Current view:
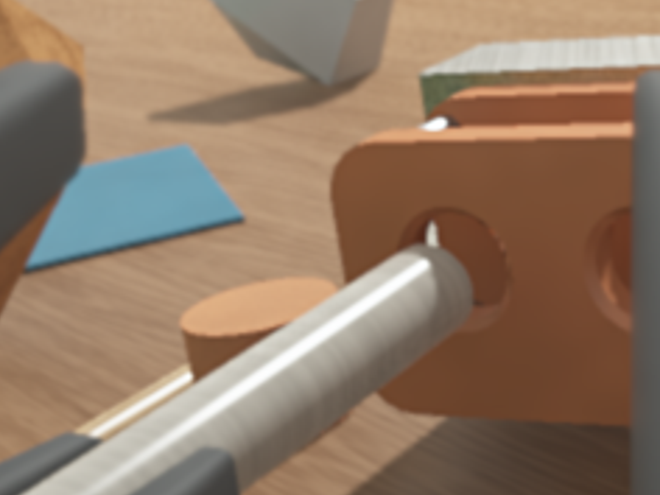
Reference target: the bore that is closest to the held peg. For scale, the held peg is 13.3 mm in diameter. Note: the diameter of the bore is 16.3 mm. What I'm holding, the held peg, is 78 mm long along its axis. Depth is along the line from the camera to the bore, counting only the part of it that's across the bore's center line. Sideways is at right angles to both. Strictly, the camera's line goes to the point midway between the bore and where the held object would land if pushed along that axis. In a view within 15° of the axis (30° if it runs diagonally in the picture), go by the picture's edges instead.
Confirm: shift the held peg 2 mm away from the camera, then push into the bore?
Yes. It's already straight, so go ahead.
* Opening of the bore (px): [453, 269]
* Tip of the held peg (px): [431, 289]
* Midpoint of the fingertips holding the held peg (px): [158, 473]
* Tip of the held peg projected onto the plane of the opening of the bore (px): [462, 267]
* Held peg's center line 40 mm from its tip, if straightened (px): [252, 414]
